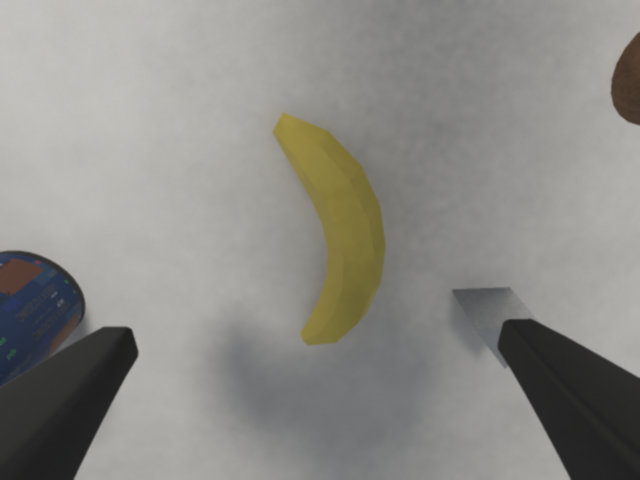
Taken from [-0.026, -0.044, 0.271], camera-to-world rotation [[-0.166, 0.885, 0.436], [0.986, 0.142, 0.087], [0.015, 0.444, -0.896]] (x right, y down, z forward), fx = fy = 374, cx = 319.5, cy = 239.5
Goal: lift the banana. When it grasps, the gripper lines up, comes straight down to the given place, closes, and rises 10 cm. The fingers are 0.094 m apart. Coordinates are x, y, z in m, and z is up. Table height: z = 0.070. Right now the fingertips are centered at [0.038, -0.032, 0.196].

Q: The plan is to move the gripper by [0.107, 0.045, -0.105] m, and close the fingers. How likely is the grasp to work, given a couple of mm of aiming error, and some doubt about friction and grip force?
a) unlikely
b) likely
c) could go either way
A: a

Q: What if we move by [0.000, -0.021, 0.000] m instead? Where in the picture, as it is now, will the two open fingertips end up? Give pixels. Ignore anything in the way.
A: [50, 331] and [422, 324]

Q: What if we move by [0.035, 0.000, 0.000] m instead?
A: [141, 430] and [456, 424]

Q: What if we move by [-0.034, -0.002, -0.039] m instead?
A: [175, 168] and [478, 164]

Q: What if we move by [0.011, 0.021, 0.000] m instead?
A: [214, 379] and [556, 372]

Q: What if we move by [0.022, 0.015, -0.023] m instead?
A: [212, 350] and [487, 345]
